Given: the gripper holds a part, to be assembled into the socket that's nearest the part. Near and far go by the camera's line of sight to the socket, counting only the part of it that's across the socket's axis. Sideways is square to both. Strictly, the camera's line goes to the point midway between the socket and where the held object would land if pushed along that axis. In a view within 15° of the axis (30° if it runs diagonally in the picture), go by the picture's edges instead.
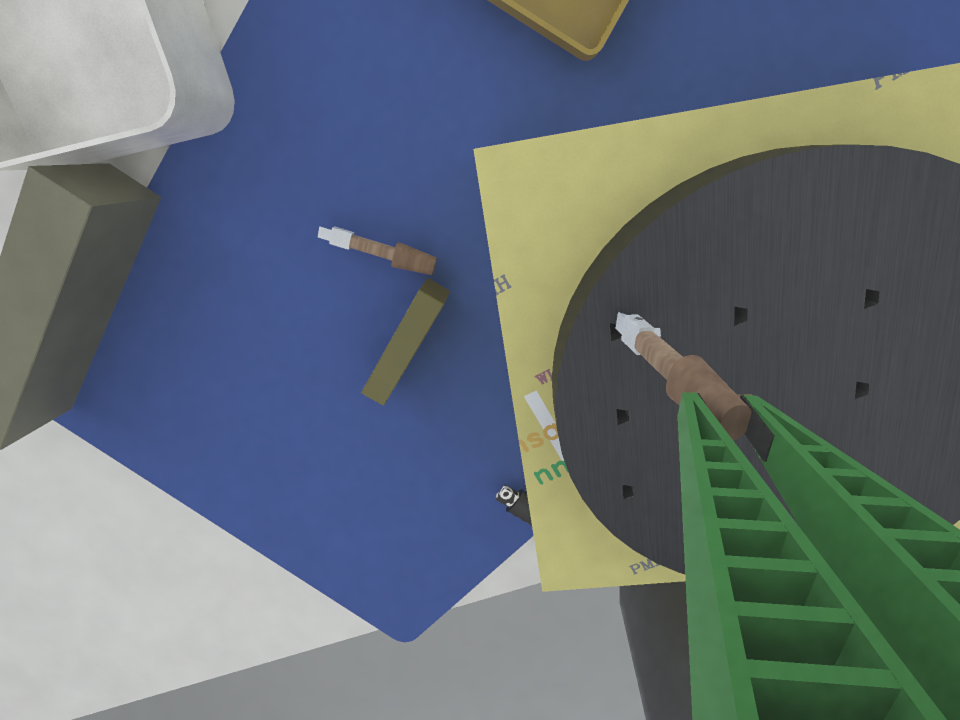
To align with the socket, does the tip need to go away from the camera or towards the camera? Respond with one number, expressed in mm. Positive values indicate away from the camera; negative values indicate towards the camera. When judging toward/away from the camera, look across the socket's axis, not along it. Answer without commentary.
3.5

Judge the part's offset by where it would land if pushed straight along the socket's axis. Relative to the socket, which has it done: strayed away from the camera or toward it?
toward

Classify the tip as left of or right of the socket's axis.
right

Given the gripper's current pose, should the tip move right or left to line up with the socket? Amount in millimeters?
left, 3.6 mm

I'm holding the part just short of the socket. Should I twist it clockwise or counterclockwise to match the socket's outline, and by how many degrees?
Counterclockwise, 11 degrees.

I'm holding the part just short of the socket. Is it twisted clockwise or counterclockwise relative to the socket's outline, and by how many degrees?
Clockwise, 11 degrees.

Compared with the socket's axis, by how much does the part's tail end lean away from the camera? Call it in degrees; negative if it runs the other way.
11

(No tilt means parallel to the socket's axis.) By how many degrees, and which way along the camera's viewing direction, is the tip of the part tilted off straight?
11° toward the camera
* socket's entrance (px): (616,331)
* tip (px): (621,319)
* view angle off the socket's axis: 21°
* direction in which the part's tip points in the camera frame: [-0.17, -0.44, 0.88]
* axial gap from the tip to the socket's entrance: 0.7 mm
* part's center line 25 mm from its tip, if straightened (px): (635,342)
